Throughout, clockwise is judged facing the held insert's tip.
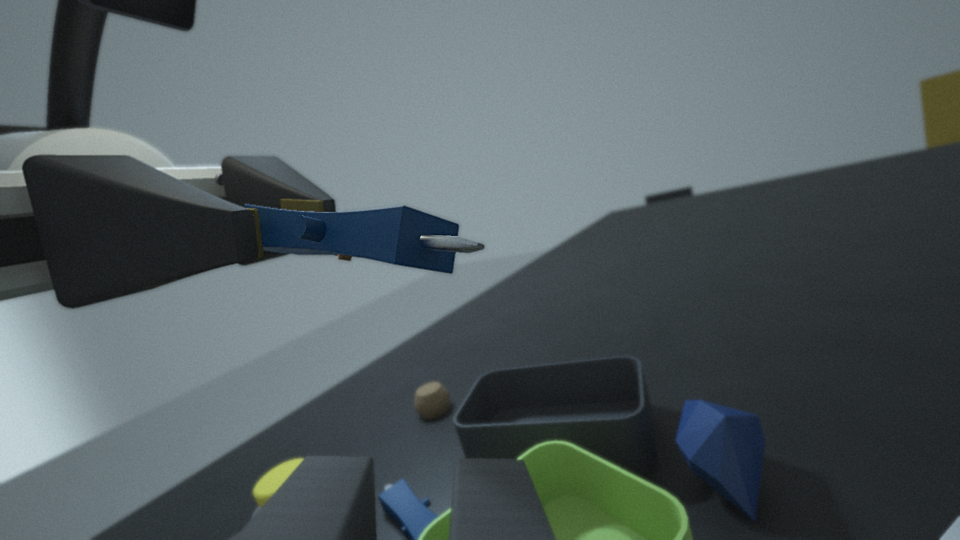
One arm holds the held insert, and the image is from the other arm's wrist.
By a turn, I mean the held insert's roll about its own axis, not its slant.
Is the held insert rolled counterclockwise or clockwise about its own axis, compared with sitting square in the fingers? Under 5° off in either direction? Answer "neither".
clockwise

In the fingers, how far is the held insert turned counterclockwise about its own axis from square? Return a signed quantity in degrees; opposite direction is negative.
-19
